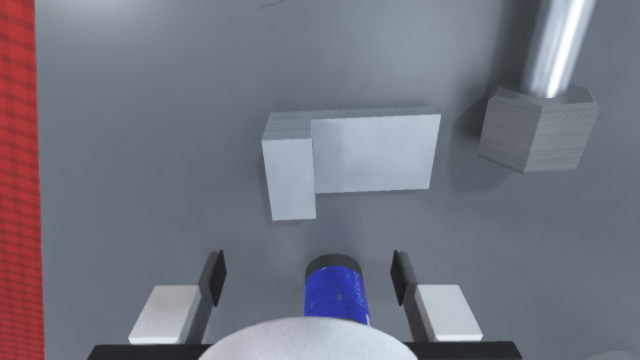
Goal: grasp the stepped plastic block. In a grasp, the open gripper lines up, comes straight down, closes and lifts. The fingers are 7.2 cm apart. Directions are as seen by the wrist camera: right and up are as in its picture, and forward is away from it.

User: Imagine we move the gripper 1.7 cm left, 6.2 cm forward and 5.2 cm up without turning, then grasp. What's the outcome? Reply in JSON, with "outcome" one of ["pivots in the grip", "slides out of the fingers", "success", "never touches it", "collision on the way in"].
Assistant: {"outcome": "success"}
